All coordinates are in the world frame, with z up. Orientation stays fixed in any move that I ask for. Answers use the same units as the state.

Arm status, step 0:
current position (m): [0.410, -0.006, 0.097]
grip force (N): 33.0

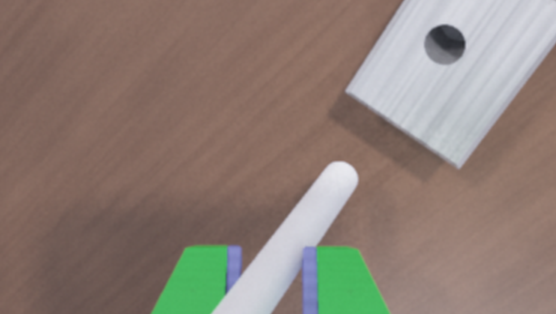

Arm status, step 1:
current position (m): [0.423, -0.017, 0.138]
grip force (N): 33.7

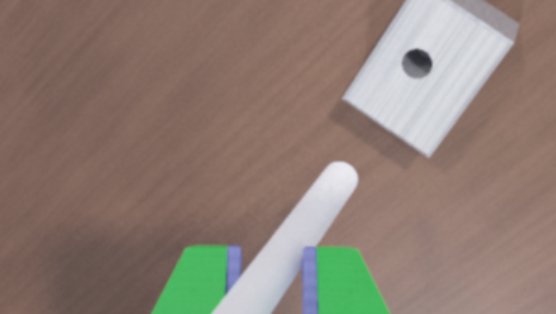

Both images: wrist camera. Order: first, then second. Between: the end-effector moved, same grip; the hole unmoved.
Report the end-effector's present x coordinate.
0.423

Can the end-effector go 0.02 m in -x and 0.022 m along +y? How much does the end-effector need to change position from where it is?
[-0.020, 0.022, 0.000]

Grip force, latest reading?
33.7 N
